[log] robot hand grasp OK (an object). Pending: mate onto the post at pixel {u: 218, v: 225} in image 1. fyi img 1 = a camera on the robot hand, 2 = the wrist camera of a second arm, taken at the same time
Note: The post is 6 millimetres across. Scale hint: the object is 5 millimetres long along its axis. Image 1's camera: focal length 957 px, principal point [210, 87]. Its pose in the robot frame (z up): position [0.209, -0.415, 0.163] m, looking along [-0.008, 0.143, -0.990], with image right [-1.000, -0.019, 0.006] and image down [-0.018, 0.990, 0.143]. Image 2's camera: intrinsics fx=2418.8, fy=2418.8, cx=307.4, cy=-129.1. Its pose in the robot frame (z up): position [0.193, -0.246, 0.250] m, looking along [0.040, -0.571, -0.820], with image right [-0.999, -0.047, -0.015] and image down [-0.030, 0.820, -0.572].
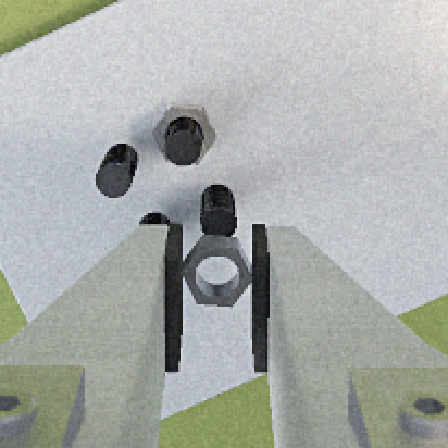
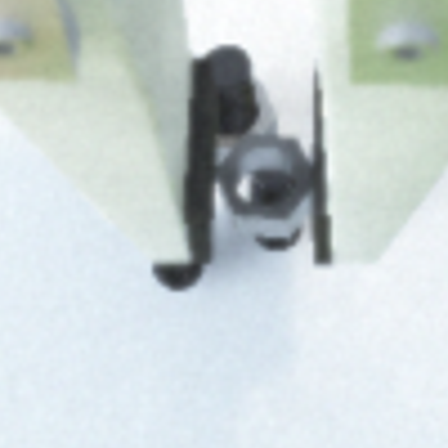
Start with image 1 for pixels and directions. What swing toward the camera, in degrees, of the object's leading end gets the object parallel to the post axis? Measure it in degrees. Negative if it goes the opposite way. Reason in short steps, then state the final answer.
If it were straight, the object would be seen about 19° from end-on
It's seen about 22° from end-on
Its tail end leans 22 - 19 = 3° away from the camera, so its leading end points toward the camera
Answer: -3
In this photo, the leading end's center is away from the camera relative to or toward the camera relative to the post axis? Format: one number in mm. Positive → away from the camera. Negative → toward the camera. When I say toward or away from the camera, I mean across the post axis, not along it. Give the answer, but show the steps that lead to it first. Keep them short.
Image 1: leading end at [217, 263], post at [218, 225]
Image 2: leading end at [268, 195], post at [273, 164]
Let g be the gap along the axis, d the offset away from image 1's camera, and s the offset to the right in image 1
s ≈ -0.5 mm
In image 1 it looks 6.1 mm out along the axis: 0.28 g + 0.96 d + 0.01 s = 6.1
In image 2 it looks -3.3 mm out along the axis: 0.47 g - 0.88 d - 0.04 s = -3.3
Solving: g = 3.1 mm, d = 5.4 mm
Answer: 5.4
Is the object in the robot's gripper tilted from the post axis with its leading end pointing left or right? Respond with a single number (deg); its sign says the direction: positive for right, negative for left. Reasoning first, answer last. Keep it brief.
Leading end at [217, 263]
10 mm back along its center line: [217, 289]
If it were straight, that would be at [218, 285]
The difference has a component of 1.2 px left
At about 6.75 px/mm, that's 1.2 / 6.75 = 0.2 mm
Its tail end leans asin(0.2 / 10) = 1° that way, so its leading end points right
Answer: 1
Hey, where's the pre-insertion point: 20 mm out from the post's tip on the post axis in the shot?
[221, 265]
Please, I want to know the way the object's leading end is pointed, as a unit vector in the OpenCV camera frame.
[0.01, -0.20, 0.98]
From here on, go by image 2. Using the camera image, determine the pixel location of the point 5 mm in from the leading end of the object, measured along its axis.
[266, 176]
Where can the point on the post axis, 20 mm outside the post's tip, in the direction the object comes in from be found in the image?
[268, 72]
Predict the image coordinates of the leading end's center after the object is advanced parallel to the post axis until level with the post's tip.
[269, 208]
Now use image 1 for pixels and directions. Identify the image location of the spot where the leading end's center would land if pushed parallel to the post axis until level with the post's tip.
[217, 257]
